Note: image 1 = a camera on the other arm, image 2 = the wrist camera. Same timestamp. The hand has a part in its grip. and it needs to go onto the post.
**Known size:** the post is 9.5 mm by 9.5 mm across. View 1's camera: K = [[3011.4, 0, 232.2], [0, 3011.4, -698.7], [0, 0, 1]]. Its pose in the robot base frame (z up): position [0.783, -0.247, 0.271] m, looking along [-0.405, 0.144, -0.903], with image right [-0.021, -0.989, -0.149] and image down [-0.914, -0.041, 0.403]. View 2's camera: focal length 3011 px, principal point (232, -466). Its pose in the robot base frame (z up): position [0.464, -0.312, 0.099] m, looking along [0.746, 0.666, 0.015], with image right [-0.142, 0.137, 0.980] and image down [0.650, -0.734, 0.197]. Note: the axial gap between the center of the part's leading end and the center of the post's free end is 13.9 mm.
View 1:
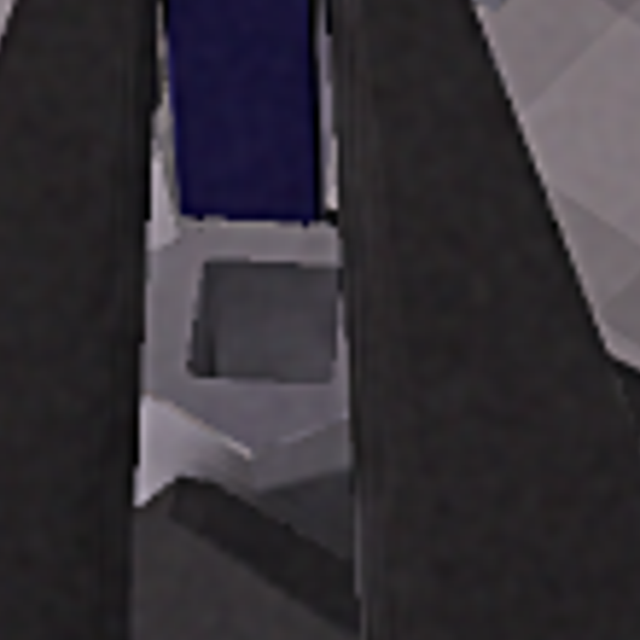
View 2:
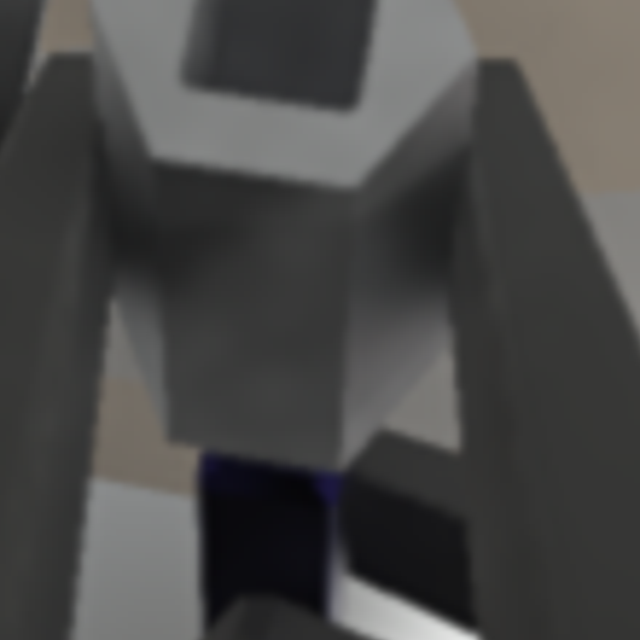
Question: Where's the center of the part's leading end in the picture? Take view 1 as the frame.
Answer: (266, 320)

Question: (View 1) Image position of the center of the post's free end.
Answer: (258, 178)

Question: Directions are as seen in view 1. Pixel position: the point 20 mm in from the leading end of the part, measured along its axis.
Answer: (276, 506)

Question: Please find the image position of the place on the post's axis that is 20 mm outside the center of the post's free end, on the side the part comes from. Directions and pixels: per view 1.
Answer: (269, 377)

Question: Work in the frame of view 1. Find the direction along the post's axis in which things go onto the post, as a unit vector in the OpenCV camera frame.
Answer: [-0.04, -0.84, -0.54]

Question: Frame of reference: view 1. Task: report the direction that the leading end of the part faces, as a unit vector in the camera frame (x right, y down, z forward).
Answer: [-0.04, -0.84, -0.54]

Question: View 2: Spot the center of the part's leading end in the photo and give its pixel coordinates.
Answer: (278, 322)

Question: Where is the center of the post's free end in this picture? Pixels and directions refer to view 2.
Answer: (276, 421)

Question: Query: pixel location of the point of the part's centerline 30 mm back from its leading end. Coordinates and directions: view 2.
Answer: (281, 62)

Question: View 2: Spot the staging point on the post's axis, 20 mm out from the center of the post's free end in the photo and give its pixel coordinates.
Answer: (276, 272)

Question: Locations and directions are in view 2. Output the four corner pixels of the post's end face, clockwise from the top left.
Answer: (228, 358), (343, 376), (325, 487), (206, 467)

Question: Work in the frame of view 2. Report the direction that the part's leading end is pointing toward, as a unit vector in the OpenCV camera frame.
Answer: [0.01, 0.67, 0.74]

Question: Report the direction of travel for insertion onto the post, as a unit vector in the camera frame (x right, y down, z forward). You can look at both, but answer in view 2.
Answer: [0.01, 0.67, 0.74]

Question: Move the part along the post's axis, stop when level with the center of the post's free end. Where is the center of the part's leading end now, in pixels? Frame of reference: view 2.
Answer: (277, 422)

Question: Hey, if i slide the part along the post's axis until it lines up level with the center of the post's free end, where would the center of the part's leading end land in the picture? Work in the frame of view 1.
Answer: (258, 180)

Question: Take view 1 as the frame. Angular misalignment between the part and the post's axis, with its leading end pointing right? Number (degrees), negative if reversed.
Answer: 0

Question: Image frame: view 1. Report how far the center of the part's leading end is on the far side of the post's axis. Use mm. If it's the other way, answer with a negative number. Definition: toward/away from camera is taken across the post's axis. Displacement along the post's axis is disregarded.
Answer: -0.1
